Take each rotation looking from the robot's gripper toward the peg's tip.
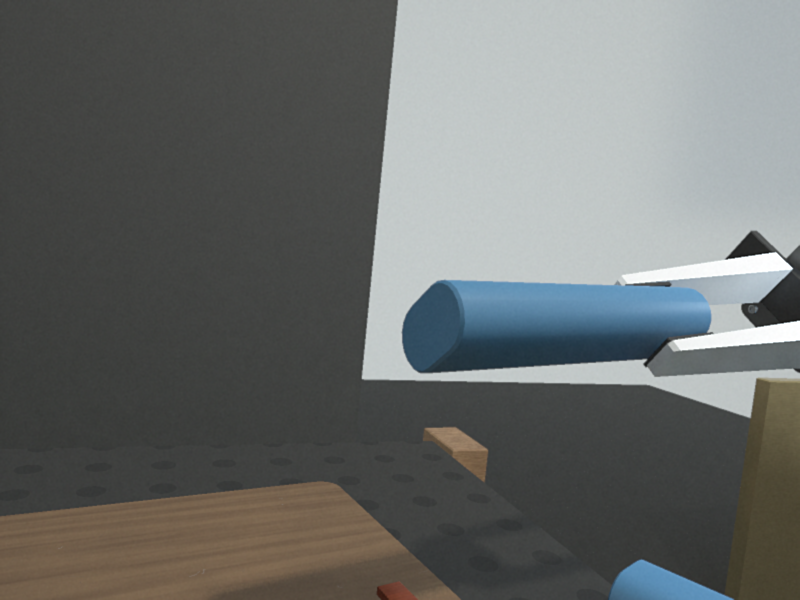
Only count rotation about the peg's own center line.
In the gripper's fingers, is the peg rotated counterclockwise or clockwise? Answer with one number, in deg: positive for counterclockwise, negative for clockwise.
13
